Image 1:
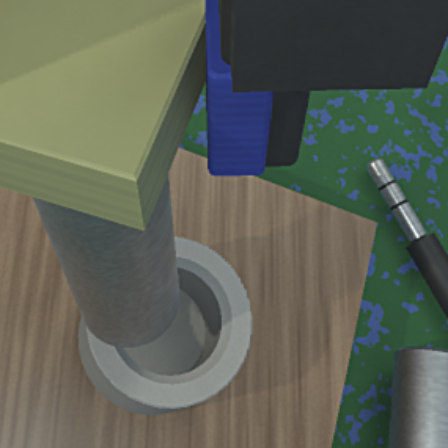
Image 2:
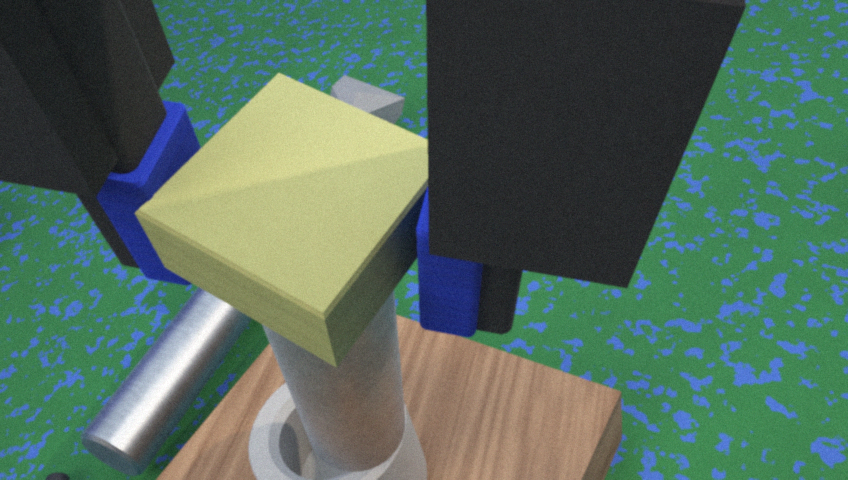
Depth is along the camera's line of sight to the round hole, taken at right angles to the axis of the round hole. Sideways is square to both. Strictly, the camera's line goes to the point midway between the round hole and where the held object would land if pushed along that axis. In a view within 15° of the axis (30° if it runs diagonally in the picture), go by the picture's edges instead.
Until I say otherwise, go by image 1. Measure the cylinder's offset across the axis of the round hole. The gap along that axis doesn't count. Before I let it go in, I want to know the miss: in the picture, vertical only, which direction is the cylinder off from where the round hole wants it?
Up

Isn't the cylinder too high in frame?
Yes

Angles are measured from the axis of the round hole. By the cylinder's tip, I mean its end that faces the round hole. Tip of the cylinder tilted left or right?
Right

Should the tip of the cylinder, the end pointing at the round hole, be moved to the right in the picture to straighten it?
No

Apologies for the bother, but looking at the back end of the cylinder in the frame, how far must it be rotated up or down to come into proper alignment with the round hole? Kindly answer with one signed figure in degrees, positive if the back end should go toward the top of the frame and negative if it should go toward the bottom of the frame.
-9°

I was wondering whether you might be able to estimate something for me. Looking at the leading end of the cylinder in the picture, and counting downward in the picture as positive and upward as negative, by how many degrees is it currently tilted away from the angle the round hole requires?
+9°

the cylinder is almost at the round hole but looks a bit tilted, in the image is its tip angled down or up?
its tip is angled down.

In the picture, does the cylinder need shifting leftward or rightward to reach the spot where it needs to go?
It needs shifting rightward.
